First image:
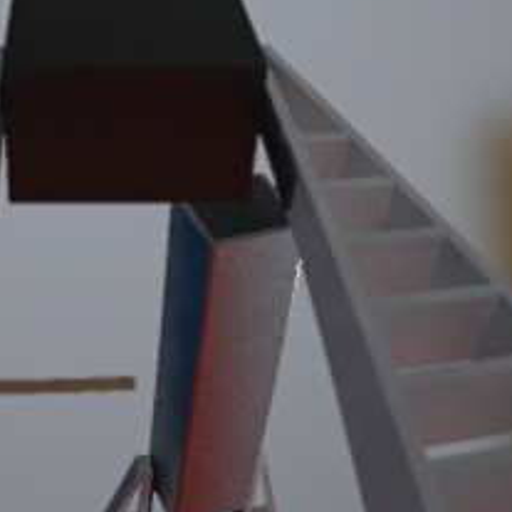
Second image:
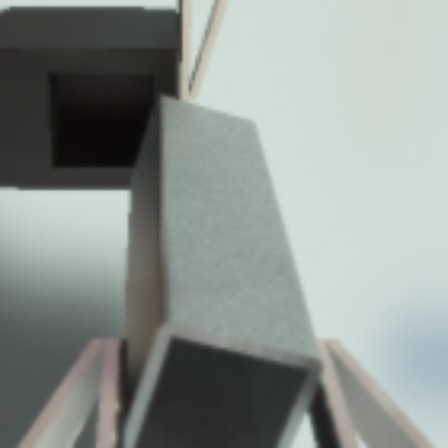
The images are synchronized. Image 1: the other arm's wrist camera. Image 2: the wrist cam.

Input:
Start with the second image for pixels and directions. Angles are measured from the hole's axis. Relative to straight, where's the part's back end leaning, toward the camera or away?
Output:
It's leaning toward the camera.

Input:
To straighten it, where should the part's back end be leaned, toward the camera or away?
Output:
It should be leaned away from the camera.

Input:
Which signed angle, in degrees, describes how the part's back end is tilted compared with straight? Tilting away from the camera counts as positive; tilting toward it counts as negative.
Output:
-6°

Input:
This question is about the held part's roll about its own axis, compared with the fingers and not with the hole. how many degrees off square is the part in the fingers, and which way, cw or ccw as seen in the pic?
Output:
16° cw

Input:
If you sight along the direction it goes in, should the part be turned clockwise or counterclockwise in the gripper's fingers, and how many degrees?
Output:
Counterclockwise, 16 degrees

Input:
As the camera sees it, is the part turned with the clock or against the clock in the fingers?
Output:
with

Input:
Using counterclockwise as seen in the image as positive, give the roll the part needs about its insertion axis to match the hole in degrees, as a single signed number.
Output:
16

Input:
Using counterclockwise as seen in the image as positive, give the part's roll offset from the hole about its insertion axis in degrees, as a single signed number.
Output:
-16

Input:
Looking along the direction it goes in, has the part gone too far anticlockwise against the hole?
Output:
No

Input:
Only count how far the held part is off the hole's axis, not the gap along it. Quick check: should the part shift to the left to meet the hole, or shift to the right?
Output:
It should shift to the left.
